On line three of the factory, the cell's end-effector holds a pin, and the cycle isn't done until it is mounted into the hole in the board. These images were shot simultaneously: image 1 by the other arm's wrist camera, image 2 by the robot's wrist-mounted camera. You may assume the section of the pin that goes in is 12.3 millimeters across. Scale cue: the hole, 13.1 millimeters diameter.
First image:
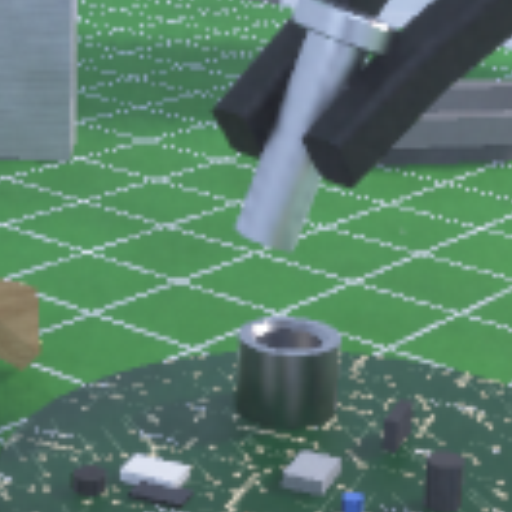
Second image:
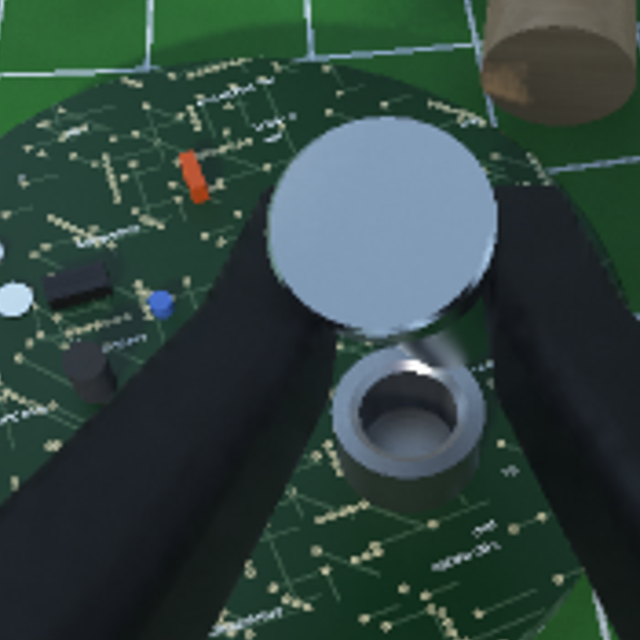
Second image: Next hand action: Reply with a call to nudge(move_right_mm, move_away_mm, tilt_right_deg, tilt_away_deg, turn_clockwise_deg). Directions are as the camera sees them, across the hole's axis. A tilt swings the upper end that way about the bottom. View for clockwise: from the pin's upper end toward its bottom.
nudge(-4.4, -3.9, 8, 17, 0)
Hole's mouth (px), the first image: (289, 335)
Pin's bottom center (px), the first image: (264, 238)
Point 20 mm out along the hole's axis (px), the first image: (295, 238)
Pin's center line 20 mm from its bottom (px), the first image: (301, 141)
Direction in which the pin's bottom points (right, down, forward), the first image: [-0.35, 0.92, 0.19]
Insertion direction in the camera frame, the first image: [-0.05, 0.95, 0.30]
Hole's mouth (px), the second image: (408, 410)
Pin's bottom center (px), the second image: (445, 321)
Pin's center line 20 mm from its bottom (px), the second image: (422, 287)
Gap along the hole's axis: 19 mm
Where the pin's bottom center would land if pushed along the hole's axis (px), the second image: (442, 385)
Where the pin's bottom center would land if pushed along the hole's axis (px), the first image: (259, 333)
